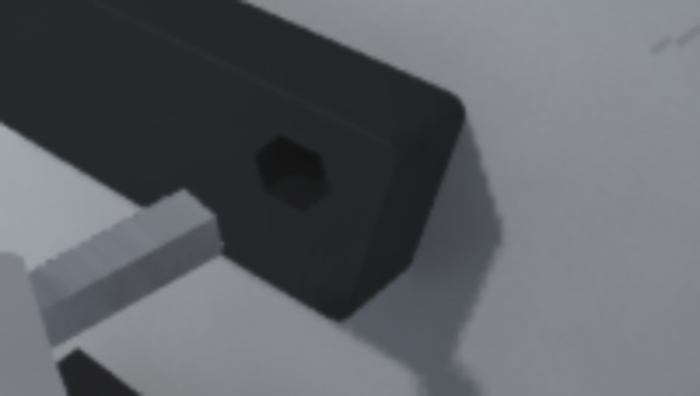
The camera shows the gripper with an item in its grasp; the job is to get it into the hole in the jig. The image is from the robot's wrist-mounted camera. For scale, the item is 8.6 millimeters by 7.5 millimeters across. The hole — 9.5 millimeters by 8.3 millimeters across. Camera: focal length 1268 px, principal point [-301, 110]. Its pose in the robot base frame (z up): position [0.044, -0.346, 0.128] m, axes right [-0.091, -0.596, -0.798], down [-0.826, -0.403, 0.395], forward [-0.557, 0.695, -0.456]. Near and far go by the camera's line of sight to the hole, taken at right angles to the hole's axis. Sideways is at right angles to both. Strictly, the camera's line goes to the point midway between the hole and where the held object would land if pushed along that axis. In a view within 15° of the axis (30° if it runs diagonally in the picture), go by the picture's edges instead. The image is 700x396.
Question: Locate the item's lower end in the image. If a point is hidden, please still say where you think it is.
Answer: [196, 223]
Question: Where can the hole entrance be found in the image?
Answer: [291, 173]
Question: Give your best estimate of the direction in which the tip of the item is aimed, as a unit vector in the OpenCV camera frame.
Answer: [0.87, -0.39, 0.29]
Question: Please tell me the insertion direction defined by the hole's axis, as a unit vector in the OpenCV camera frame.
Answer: [0.80, -0.40, 0.46]
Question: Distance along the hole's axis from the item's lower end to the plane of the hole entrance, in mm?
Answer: 18.2 mm
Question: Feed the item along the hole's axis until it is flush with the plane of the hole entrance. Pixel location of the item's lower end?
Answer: [298, 151]
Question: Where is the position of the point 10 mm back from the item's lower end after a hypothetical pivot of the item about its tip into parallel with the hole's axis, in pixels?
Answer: [134, 267]
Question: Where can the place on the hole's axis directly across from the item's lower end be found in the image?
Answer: [190, 246]
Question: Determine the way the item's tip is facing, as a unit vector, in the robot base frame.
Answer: [0.08, -0.16, -0.98]
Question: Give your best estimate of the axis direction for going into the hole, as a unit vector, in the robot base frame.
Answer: [0.00, 0.00, -1.00]
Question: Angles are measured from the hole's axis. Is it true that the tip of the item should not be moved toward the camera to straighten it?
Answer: Yes
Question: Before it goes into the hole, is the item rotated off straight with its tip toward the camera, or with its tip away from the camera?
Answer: It's rotated with its tip toward the camera.
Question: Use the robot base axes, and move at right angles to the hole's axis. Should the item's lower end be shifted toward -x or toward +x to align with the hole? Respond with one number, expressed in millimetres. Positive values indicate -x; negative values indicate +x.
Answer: 3.2
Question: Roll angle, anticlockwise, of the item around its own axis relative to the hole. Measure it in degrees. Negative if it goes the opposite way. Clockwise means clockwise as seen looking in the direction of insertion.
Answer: -7
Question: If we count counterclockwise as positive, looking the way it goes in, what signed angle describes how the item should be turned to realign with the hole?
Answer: 7°
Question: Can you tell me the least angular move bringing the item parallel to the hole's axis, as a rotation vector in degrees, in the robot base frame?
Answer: [9, 4, 0]
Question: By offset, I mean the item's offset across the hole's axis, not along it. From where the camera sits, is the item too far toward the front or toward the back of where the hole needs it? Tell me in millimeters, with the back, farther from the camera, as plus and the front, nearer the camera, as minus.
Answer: -2.8 mm
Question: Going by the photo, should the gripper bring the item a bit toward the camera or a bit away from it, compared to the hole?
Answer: A bit away from the camera, 2.8 mm.
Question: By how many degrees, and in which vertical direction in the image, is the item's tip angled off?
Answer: 6° down
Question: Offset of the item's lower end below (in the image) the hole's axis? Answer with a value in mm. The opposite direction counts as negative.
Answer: -1.5
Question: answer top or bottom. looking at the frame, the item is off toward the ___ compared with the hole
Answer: top
